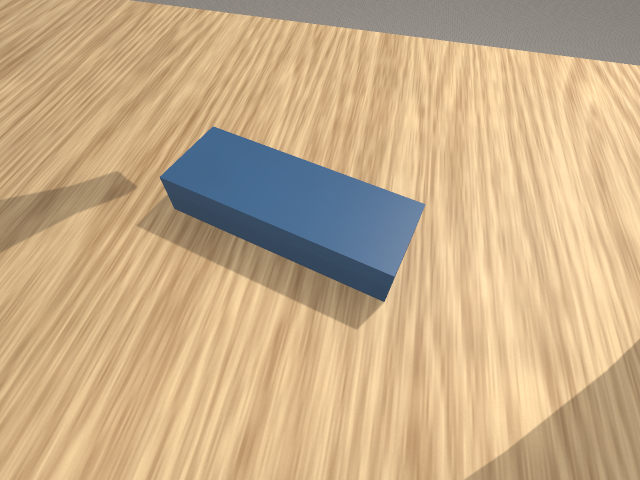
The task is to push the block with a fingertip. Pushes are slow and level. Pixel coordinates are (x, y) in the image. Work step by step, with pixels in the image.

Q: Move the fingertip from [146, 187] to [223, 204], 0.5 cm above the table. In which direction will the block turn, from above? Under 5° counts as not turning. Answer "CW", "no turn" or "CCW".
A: Center of mass: [291, 206]
Looking along the push, its line passes 0.2 cm right of the center of mass.
That leaves almost no lever to turn it.
Answer: no turn
